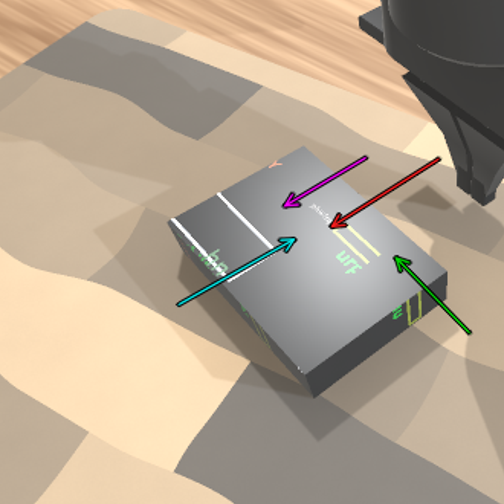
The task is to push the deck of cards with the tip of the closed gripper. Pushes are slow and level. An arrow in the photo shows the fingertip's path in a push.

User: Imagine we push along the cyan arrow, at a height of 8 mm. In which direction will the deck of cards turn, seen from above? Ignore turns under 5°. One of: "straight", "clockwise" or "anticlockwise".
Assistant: clockwise
